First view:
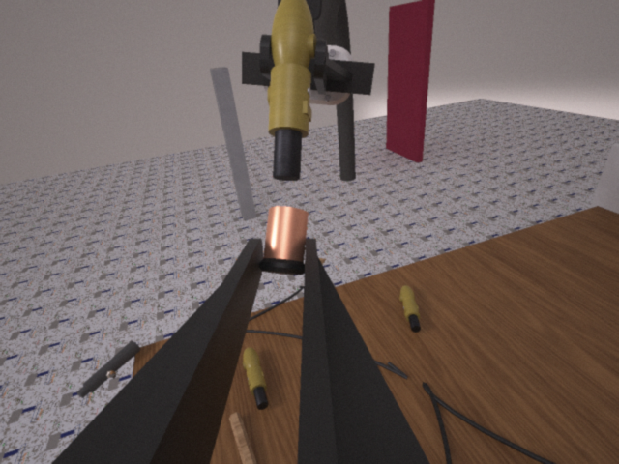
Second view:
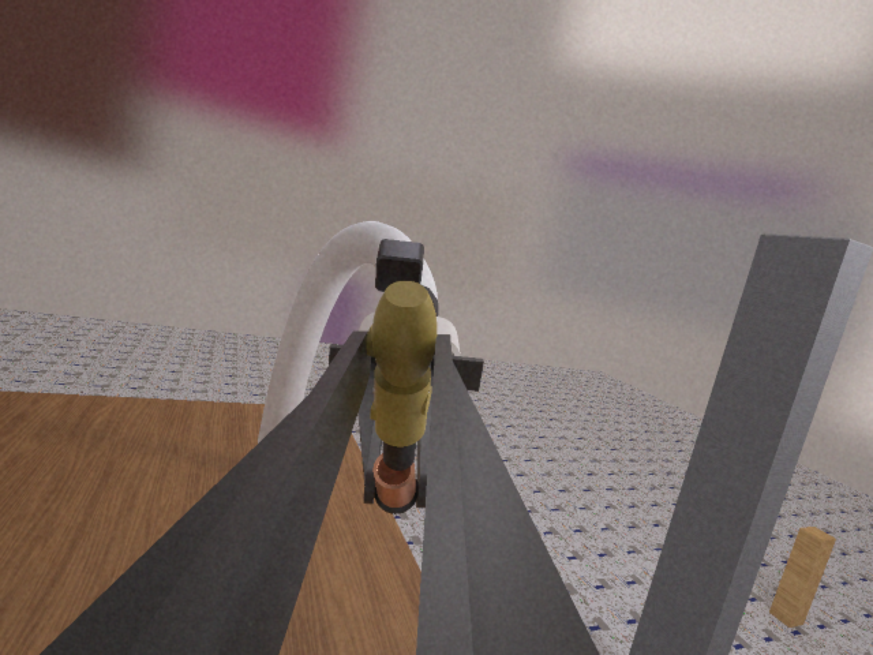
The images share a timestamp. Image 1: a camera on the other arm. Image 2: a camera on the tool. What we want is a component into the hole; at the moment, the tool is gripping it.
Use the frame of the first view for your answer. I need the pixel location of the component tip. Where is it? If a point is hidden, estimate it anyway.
(286, 178)
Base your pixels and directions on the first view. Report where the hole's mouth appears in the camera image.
(288, 211)
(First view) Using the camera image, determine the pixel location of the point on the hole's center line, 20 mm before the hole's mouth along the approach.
(293, 166)
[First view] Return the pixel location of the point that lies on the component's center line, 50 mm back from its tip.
(291, 64)
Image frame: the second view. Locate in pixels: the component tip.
(398, 457)
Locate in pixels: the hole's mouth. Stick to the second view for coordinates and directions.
(394, 468)
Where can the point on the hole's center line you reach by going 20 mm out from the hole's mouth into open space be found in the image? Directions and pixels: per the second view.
(391, 446)
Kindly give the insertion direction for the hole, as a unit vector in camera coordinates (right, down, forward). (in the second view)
[-0.02, 0.64, 0.77]
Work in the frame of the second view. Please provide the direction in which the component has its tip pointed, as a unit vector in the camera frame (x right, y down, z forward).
[-0.08, 0.74, 0.67]
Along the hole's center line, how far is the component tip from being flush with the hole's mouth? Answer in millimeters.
15 mm
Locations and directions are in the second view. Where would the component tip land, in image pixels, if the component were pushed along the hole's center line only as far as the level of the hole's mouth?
(400, 473)
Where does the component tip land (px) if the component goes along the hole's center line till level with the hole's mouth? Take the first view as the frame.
(282, 212)
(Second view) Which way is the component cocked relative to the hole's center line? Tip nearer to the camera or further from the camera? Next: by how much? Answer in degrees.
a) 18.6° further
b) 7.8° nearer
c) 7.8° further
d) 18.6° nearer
b
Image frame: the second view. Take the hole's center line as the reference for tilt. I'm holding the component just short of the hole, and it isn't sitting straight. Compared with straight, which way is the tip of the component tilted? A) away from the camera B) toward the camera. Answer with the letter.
B
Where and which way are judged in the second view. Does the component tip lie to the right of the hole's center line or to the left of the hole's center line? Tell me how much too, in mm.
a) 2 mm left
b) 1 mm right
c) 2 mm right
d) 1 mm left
c
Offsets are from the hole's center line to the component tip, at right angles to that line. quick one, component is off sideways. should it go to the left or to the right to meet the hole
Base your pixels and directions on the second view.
to the left
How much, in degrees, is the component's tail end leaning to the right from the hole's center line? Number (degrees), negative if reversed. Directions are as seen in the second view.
4.4
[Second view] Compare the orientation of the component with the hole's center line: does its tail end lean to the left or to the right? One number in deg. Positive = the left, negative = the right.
-4.4
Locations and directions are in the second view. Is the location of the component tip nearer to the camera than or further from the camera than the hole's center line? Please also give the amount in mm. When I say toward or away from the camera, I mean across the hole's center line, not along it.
Nearer, 2 mm
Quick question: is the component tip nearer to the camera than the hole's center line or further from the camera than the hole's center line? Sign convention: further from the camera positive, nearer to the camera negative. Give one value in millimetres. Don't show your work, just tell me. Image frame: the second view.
-2
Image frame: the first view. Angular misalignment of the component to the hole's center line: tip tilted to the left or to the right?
Right
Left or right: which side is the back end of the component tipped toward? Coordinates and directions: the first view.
Left
